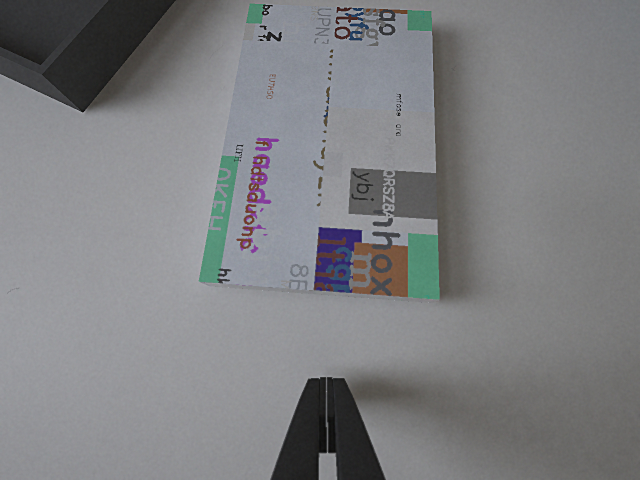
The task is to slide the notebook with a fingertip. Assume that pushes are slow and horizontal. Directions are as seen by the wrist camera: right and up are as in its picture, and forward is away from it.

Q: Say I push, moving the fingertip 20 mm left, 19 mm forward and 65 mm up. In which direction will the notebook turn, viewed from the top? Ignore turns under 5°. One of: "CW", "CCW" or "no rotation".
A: CW
